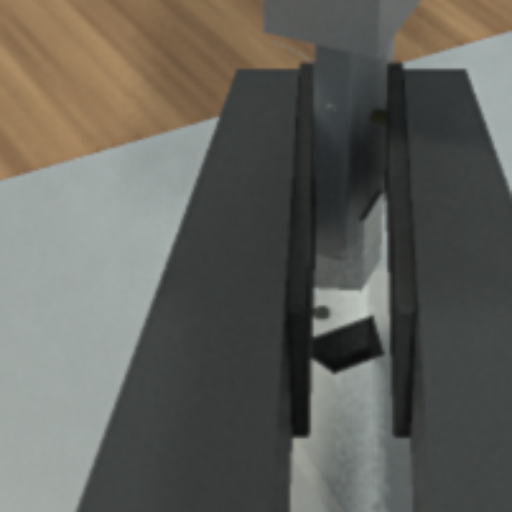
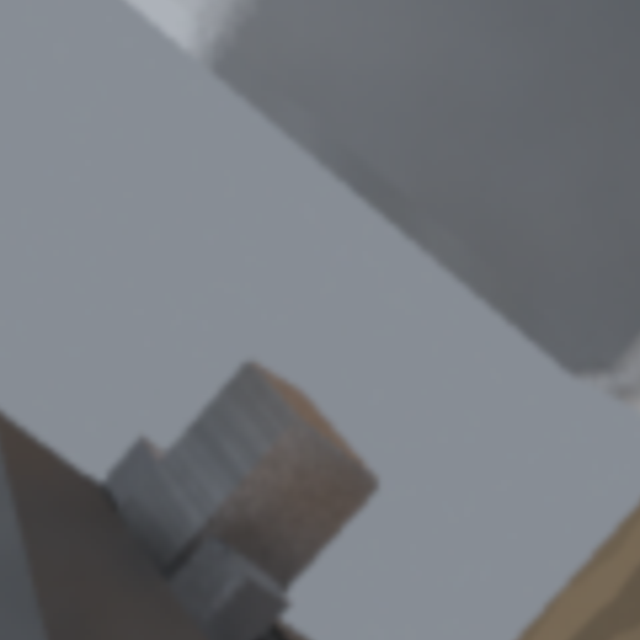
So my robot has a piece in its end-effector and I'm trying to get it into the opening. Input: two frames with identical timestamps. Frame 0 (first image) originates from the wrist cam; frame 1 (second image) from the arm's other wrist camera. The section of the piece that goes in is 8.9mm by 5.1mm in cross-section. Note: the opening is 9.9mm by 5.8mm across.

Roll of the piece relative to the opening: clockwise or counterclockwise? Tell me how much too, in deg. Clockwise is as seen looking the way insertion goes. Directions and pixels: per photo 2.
39° counterclockwise
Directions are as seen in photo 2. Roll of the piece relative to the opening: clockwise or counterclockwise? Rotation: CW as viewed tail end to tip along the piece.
Counterclockwise
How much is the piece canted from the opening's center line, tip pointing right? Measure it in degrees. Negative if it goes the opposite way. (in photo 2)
1
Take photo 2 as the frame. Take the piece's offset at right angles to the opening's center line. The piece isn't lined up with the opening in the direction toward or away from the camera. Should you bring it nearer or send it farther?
Nearer
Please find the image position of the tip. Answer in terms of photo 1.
(349, 270)
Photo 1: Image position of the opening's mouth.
(346, 346)
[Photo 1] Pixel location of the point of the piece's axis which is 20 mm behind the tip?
(354, 118)
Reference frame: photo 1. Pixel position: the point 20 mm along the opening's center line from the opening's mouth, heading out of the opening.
(347, 207)
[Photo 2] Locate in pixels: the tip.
(307, 411)
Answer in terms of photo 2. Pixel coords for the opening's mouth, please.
(461, 258)
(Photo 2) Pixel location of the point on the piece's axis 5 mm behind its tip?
(236, 491)
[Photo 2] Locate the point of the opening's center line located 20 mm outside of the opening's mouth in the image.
(176, 593)
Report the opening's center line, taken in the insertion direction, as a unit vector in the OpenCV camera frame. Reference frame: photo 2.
[0.62, -0.74, -0.27]
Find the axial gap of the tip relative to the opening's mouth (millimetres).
9.8
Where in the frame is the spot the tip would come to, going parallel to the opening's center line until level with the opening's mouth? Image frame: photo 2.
(447, 245)
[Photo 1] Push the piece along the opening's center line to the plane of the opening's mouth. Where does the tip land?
(348, 335)
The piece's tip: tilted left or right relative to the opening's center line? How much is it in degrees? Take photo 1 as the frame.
1° left
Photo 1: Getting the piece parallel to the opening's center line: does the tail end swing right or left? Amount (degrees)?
1° left
